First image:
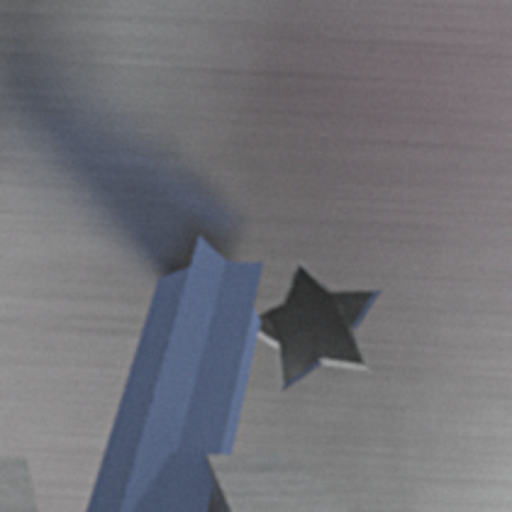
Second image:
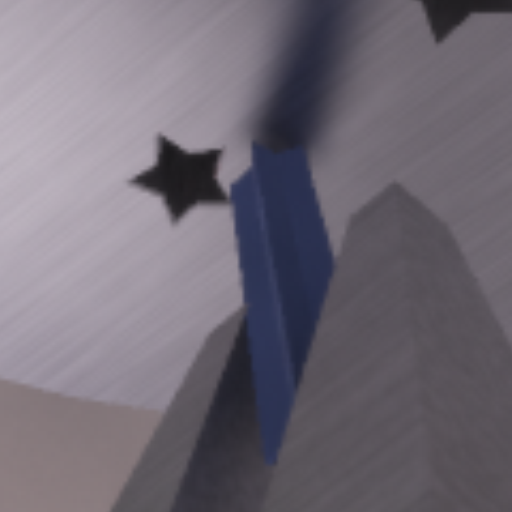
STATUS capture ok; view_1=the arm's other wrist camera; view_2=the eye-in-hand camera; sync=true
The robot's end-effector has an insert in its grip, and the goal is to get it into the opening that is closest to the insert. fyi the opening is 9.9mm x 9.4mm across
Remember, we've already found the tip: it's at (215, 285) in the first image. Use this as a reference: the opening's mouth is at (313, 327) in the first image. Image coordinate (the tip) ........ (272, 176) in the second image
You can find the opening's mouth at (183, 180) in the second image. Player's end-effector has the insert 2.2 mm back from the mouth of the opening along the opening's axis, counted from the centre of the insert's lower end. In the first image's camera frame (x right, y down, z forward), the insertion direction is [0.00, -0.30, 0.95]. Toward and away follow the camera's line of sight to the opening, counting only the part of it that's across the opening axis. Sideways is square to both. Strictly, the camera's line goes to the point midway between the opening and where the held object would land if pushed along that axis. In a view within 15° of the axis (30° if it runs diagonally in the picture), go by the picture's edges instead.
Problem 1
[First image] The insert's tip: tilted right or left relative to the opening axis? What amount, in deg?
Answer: 17 degrees right
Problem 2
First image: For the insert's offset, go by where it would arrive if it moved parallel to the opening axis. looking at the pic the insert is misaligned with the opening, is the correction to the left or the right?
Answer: to the right
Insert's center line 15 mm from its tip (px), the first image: (186, 396)
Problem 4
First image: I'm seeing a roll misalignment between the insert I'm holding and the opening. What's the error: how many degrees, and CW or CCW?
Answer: 4° CCW
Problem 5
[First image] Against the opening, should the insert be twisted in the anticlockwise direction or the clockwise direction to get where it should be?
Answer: clockwise
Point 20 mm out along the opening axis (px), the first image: (377, 472)
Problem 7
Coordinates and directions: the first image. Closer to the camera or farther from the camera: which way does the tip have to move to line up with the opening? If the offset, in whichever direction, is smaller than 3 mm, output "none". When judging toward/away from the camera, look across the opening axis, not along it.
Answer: Farther
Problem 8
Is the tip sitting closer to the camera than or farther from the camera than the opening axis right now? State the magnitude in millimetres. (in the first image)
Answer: 7.3 mm closer
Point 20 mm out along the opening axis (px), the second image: (152, 316)
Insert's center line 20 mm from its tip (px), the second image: (290, 261)
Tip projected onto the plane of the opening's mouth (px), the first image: (210, 271)
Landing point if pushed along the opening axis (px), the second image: (274, 163)
